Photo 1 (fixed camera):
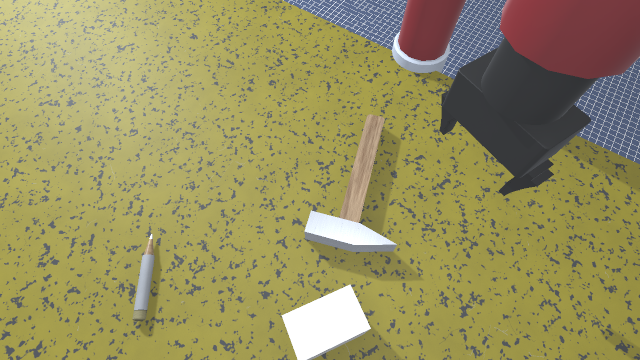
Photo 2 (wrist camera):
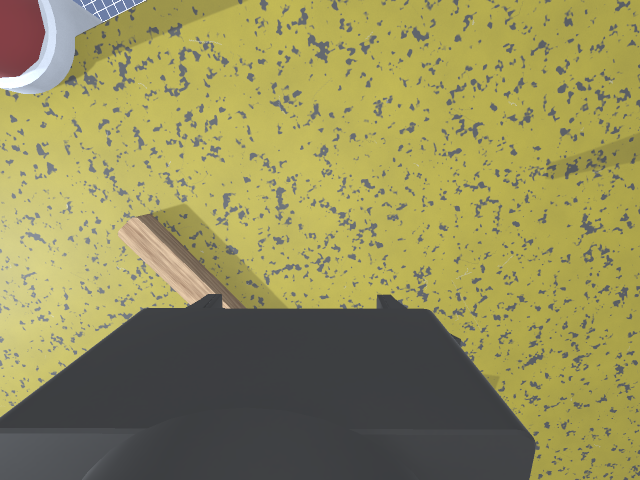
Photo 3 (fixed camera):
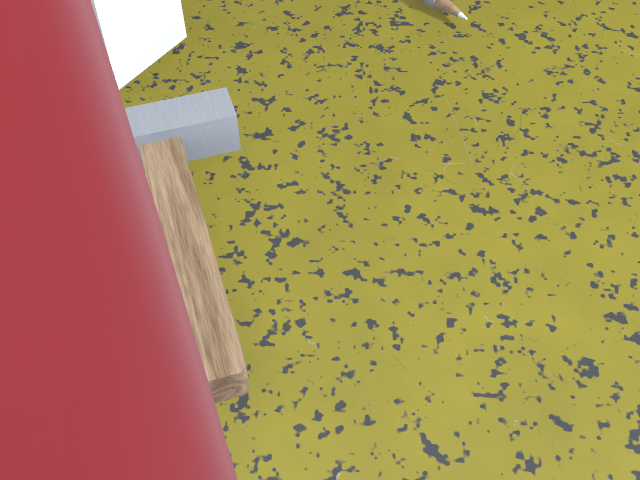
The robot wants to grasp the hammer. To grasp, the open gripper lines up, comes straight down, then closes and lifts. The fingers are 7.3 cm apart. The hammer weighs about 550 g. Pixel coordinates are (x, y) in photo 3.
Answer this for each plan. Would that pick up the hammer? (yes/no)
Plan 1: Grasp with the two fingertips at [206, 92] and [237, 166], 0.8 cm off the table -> yes
